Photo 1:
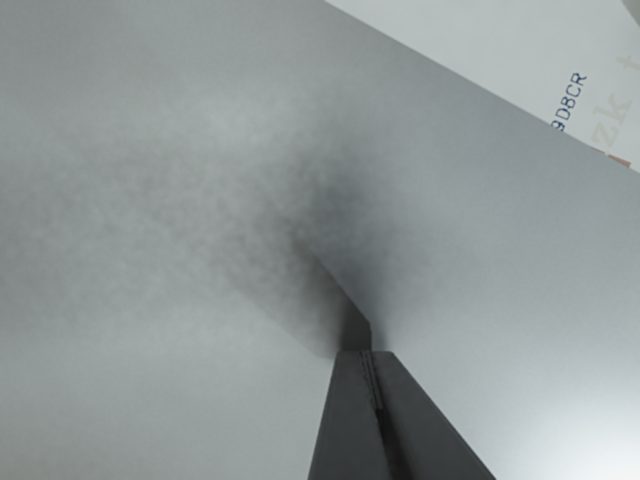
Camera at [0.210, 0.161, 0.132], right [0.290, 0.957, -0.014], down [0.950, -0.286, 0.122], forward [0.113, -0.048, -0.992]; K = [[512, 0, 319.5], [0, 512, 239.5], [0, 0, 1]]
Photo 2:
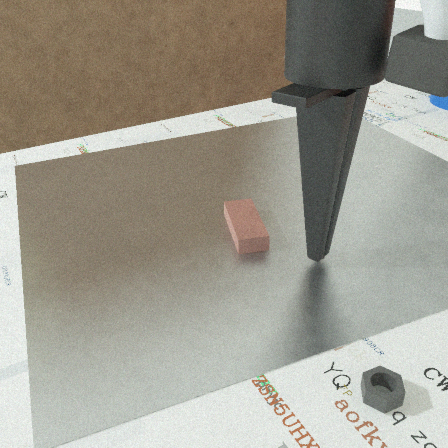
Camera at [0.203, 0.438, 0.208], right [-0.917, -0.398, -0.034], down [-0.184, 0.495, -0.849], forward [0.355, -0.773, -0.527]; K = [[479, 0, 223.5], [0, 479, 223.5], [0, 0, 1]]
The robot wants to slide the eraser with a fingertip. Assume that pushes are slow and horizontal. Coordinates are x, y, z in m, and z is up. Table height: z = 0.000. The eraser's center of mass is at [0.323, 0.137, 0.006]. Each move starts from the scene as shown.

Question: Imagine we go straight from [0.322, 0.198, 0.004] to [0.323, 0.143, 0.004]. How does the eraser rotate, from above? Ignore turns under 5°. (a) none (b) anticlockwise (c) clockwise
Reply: b

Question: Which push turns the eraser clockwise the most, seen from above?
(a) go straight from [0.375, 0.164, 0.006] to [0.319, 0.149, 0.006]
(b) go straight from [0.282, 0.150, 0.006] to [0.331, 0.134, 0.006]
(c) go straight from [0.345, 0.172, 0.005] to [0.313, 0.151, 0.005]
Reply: (b)

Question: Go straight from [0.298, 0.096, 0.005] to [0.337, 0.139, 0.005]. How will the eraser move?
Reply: It slides, and turns counterclockwise by about 50° (seen from above).

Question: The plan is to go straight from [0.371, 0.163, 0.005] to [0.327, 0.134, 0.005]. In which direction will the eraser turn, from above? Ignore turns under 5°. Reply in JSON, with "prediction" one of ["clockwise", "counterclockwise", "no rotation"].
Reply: {"prediction": "clockwise"}
